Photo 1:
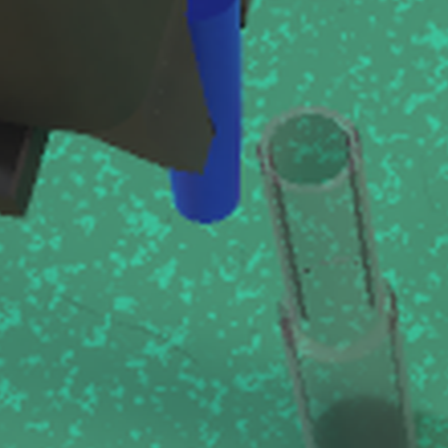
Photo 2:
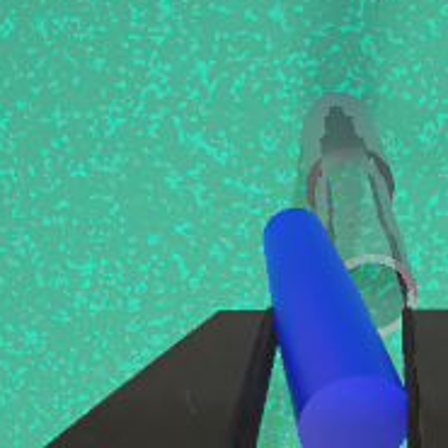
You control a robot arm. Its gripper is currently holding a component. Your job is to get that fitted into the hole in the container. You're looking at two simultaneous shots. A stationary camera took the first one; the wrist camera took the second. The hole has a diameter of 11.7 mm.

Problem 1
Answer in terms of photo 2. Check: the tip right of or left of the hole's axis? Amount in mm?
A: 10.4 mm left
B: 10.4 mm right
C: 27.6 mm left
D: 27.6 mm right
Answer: A
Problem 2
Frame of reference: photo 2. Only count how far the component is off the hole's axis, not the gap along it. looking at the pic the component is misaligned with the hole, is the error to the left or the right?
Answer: to the left
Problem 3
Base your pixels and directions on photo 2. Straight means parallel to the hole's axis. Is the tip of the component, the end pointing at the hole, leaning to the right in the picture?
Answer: No
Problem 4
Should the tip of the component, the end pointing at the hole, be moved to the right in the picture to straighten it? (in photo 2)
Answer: Yes
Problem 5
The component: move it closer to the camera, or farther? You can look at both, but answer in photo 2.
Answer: Farther
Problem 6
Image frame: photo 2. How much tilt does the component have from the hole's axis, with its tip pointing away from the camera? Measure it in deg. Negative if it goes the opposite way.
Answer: -3
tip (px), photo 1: (206,196)
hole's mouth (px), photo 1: (309,149)
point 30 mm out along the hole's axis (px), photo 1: (288,31)
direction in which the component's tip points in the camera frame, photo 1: [-0.12, 0.55, 0.82]
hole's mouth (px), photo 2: (370,296)
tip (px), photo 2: (293,236)
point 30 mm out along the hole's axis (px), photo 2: (392,408)
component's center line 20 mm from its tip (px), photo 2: (316,304)
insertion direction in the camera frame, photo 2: [-0.10, -0.51, 0.85]
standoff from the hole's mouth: 1.9 mm
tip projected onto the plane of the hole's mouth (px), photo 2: (293,231)
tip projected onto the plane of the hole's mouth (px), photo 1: (208,203)
